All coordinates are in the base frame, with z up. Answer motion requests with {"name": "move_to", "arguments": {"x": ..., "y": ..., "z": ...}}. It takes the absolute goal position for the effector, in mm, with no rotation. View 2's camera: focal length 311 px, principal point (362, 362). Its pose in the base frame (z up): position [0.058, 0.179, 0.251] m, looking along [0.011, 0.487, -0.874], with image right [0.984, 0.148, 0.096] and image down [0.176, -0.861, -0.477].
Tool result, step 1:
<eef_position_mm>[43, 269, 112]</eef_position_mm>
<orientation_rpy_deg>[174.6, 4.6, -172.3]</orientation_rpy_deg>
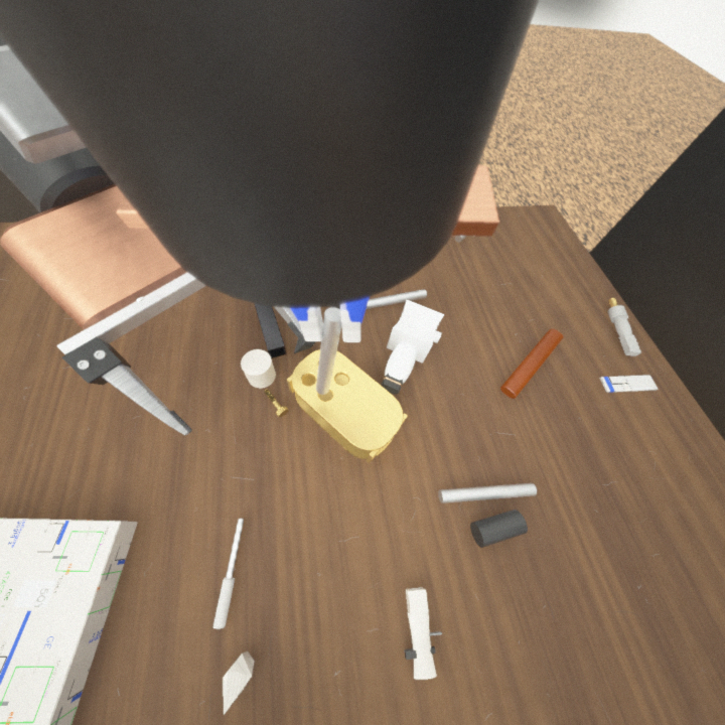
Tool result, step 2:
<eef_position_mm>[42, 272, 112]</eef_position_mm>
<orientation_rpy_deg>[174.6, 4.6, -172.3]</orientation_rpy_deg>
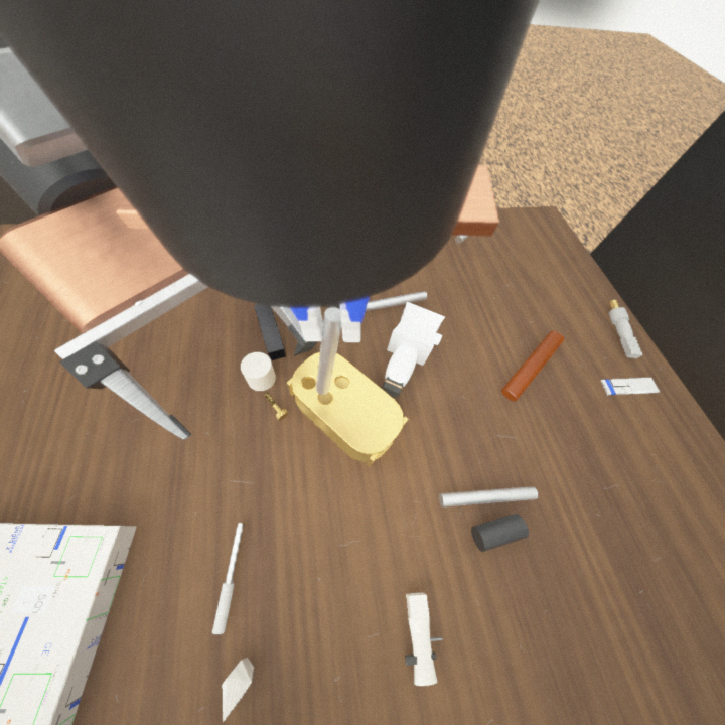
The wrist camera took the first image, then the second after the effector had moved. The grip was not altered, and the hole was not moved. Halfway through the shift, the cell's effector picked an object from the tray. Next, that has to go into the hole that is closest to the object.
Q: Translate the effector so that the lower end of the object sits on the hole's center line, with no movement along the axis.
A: {"name": "move_to", "arguments": {"x": 43, "y": 275, "z": 112}}
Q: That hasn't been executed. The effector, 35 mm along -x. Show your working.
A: Now at [42, 272, 112]
Move by [-35, 0, 0]
x: 42 - 35 = 7
y: 272 + 0 = 272
z: 112 + 0 = 112
=> {"name": "move_to", "arguments": {"x": 7, "y": 272, "z": 112}}
